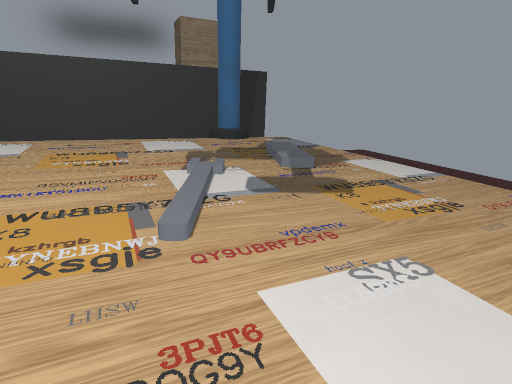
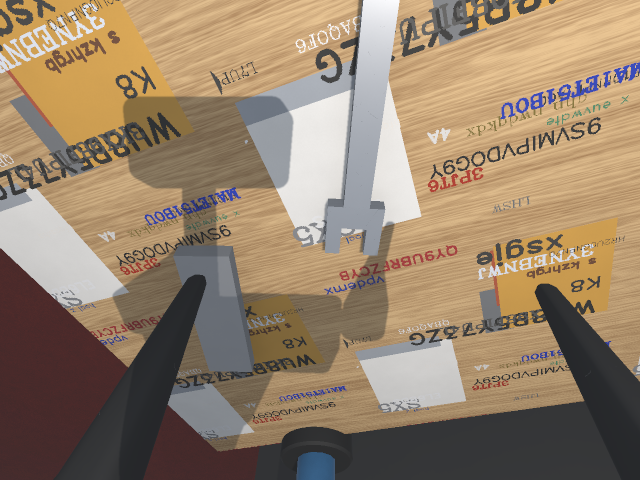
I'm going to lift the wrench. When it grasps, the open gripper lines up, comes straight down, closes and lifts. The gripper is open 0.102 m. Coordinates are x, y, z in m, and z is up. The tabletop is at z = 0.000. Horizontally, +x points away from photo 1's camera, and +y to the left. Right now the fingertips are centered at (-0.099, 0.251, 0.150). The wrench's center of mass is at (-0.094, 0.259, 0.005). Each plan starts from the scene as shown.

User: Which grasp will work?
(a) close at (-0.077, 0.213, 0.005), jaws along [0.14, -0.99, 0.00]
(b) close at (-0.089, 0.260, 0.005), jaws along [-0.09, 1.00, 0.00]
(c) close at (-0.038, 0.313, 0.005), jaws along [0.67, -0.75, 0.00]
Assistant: (b)

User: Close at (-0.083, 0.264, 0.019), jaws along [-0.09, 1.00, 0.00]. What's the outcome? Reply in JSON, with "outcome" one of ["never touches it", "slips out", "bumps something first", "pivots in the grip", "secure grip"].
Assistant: {"outcome": "never touches it"}

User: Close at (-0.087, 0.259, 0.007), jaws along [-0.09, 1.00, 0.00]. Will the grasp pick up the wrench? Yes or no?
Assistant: Yes
